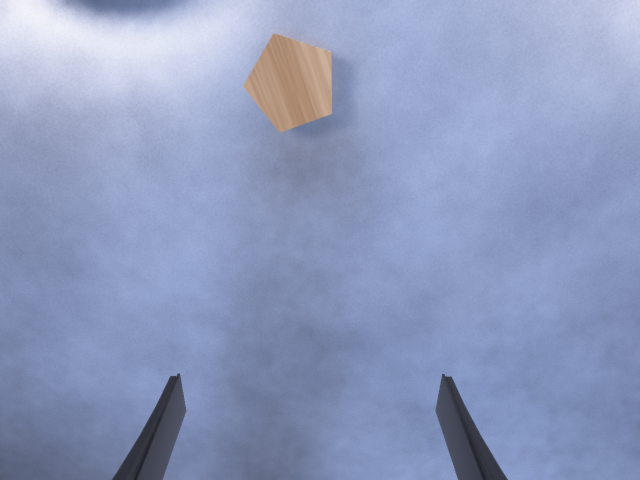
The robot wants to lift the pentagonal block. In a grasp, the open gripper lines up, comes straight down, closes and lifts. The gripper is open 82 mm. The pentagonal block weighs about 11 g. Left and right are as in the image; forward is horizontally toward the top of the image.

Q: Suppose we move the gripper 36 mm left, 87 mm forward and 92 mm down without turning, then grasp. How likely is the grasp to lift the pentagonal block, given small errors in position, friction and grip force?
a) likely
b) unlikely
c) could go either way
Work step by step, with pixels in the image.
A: Open fingertips: (132, 78) and (323, 81)
Their height above the table: 7 mm
Way in: a finger hits the pentagonal block at (325, 62).
Answer: b
